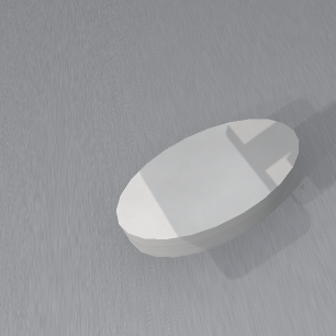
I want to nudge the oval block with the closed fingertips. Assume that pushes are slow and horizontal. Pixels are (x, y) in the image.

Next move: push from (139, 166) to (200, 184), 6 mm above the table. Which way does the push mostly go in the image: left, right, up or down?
right

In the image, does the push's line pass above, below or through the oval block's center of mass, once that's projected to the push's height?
Through it

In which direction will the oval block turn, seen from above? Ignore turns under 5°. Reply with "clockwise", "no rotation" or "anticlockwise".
no rotation
